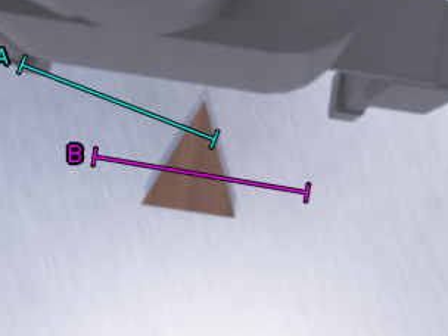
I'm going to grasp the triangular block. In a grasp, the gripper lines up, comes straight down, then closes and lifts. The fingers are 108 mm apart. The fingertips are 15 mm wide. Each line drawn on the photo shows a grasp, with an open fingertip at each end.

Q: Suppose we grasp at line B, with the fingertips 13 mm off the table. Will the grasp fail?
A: No.
